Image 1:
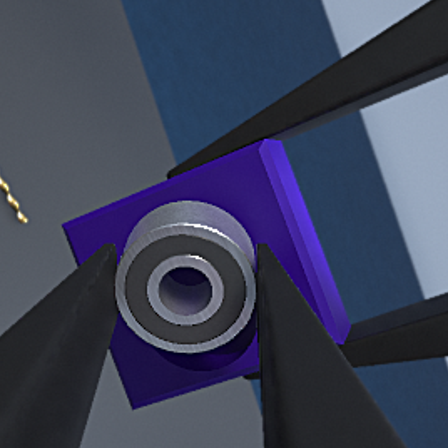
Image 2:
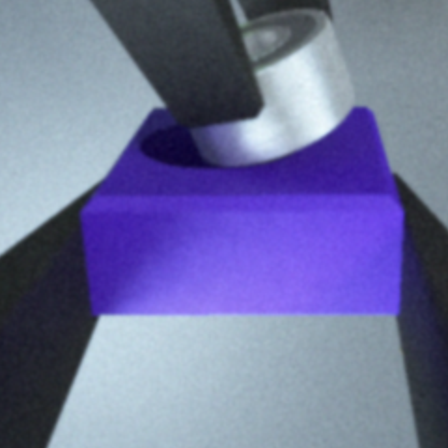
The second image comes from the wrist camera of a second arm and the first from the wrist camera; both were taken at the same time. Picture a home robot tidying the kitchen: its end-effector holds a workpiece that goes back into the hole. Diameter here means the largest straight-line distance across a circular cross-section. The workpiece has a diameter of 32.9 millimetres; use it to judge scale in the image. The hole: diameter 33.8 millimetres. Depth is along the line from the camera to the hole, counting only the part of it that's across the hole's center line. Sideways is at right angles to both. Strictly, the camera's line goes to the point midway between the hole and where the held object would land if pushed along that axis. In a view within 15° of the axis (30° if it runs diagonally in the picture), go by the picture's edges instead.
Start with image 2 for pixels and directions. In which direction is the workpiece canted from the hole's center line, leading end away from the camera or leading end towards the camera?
away

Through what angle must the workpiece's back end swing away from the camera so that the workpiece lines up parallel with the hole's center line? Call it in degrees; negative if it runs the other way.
7

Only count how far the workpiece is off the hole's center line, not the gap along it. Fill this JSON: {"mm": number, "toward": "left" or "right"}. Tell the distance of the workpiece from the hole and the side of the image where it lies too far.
{"mm": 11.3, "toward": "right"}

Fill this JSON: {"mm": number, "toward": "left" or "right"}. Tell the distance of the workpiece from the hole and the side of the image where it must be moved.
{"mm": 11.3, "toward": "left"}

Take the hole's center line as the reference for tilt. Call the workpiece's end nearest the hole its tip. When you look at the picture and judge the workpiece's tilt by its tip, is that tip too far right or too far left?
The tip is too far right.

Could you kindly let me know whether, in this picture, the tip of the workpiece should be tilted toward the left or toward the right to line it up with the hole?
The tip should be tilted toward the left.

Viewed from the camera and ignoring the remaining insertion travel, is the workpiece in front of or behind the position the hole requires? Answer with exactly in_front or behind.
in_front

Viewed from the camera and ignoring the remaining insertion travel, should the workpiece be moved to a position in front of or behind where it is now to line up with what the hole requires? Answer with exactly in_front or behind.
behind
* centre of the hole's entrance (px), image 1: (196, 308)
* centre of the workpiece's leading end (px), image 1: (189, 263)
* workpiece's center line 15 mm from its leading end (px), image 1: (185, 289)
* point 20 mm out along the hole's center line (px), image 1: (169, 325)
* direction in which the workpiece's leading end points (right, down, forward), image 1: [0.02, -0.37, 0.93]
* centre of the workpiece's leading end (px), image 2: (276, 120)
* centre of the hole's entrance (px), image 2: (221, 141)
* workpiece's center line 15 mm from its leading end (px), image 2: (249, 52)
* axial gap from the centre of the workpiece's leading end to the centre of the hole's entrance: 0.60 cm
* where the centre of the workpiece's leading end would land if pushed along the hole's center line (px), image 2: (277, 148)
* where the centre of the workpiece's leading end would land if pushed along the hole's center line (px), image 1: (197, 260)
